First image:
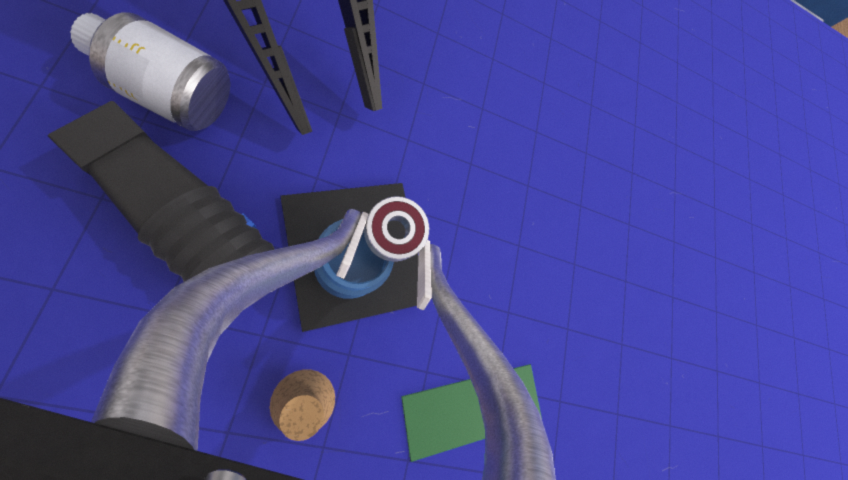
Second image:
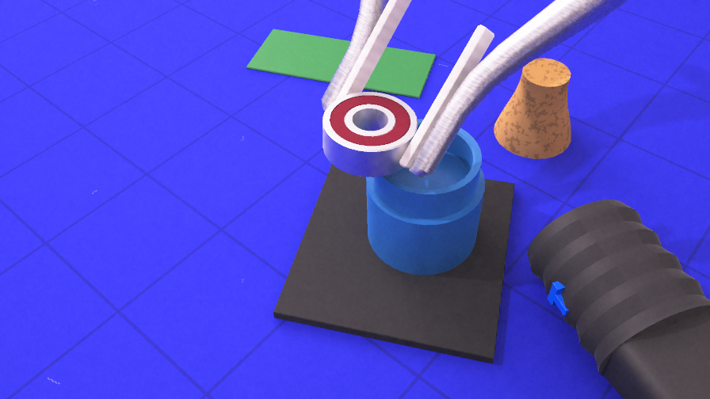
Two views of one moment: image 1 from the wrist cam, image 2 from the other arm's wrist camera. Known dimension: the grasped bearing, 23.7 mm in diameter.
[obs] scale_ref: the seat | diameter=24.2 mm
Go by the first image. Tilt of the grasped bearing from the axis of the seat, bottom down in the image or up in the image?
Up
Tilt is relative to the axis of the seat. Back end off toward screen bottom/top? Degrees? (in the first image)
Toward screen bottom, 4°
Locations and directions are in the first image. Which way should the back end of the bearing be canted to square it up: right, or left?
It should be canted right.
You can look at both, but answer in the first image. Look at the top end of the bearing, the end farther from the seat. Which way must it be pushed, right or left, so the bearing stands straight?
Right
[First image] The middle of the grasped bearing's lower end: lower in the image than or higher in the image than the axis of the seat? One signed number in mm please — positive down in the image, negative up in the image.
-7.9
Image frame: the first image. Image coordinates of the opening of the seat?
(358, 251)
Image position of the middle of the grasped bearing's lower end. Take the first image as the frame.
(394, 231)
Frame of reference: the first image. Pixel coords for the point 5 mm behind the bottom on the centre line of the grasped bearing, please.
(396, 229)
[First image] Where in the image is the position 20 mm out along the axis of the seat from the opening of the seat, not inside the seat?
(365, 240)
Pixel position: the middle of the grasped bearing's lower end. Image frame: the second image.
(368, 145)
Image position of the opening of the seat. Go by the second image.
(427, 154)
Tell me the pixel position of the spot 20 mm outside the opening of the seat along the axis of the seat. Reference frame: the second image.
(431, 94)
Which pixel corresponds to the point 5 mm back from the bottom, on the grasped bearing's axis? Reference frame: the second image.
(369, 130)
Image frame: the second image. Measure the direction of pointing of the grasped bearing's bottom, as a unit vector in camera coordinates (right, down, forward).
[-0.02, 0.70, 0.72]
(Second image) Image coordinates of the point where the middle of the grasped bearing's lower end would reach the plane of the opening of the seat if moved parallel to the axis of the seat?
(369, 158)
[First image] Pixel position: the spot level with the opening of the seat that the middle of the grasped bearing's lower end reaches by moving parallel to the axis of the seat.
(391, 234)
